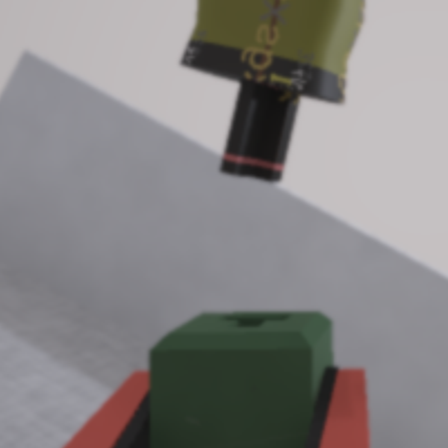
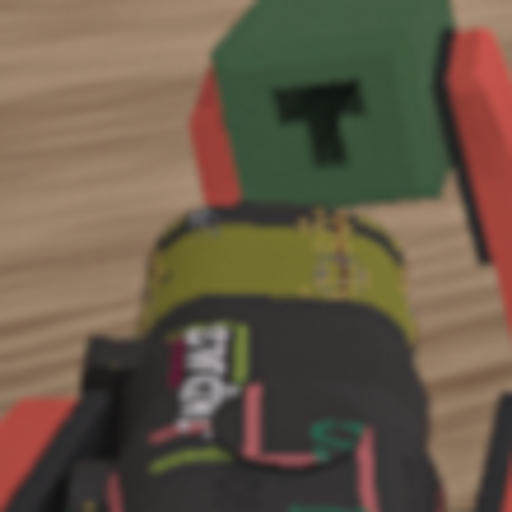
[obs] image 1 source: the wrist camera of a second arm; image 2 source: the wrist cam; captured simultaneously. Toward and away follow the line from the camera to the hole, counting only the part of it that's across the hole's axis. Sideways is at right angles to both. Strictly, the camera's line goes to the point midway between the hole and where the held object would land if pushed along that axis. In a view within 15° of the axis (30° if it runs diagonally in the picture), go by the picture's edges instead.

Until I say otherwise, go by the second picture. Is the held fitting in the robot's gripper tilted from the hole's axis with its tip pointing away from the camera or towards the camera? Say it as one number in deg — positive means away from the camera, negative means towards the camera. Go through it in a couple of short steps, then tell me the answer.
Tip at (276, 241)
30 mm back along its center line: (275, 388)
If it were straight, that would be at (186, 402)
The difference has a component of 46.2 px towards the camera
At about 10.58 px/mm, that's 46.2 / 10.58 = 4.4 mm
Its tail end leans asin(4.4 / 30) = 8° that way, so its tip points away from the camera
So: 8

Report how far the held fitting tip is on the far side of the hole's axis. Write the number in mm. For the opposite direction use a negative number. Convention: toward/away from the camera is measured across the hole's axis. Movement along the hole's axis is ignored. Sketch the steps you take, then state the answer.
The second picture: tip at (276, 241), hole at (323, 126)
The first picture: tip at (241, 175), hole at (251, 320)
Let g be the gap along the axis, d the offset away from the second picture's camera, and s the offset to the right in the second picture
s ≈ 1.7 mm
In the second picture it looks 12.1 mm out along the axis: 0.43 g + 0.9 d - 0.01 s = 12.1
In the first picture it looks 21.4 mm out along the axis: 0.98 g - 0.11 d - 0.14 s = 21.4
Solving: g = 22.4 mm, d = 2.8 mm
So: 2.8

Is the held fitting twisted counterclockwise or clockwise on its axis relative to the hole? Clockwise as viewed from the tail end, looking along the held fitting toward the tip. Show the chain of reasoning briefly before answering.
Across its tip, its midline runs from (233, 239) to (317, 244)
Matched to the hole, that would run from (234, 250) to (317, 232)
So it's rolled about 17° clockwise
So: clockwise

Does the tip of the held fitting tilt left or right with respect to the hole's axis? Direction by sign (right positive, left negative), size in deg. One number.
-11
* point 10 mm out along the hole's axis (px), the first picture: (250, 255)
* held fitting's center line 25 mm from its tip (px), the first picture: (279, 14)
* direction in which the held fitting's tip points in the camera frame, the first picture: [-0.23, 0.97, -0.01]
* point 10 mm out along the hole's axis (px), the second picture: (302, 162)
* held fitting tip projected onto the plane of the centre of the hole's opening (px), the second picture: (324, 154)
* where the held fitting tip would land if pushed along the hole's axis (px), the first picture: (243, 324)
